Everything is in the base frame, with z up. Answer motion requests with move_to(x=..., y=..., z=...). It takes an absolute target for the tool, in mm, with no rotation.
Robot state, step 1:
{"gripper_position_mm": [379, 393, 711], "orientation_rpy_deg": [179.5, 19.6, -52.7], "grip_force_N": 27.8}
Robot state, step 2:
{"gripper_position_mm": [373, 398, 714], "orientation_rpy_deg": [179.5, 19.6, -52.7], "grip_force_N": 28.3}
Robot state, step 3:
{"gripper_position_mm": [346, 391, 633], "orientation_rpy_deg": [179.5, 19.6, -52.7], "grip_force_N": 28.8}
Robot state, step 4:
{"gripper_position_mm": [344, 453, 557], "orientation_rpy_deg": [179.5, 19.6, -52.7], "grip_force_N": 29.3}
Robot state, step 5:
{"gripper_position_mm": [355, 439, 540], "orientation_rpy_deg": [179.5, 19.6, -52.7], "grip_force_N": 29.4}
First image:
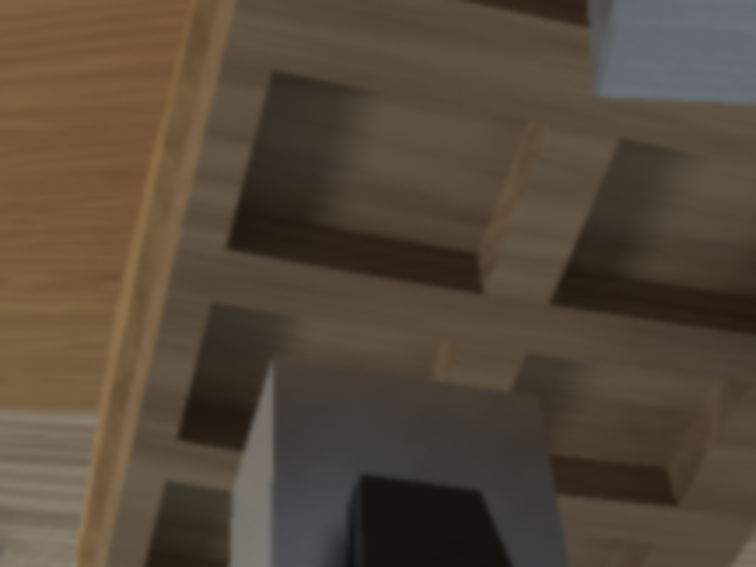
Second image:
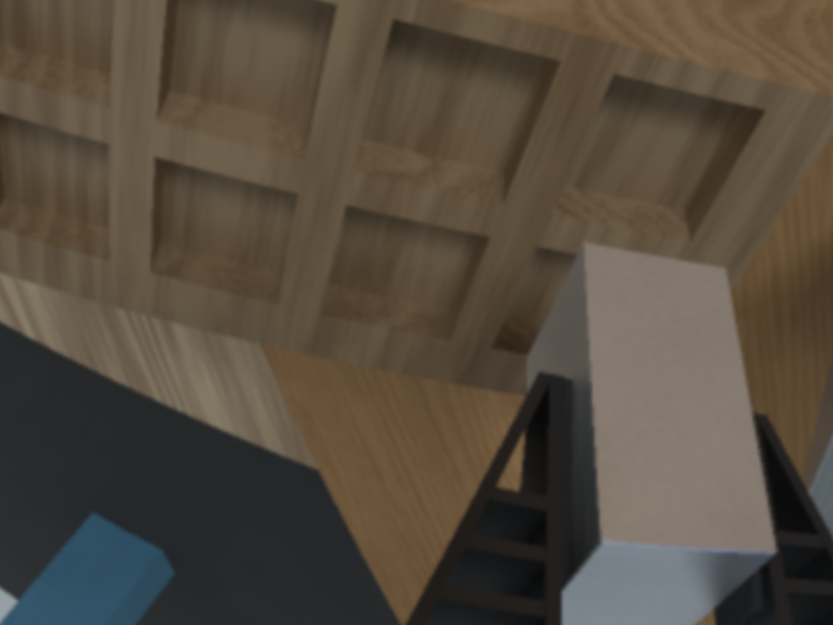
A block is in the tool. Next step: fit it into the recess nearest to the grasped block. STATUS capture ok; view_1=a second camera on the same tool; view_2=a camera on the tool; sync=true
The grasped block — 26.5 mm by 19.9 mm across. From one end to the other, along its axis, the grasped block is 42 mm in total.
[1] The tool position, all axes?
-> [355, 439, 540]
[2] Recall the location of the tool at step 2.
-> [373, 398, 714]
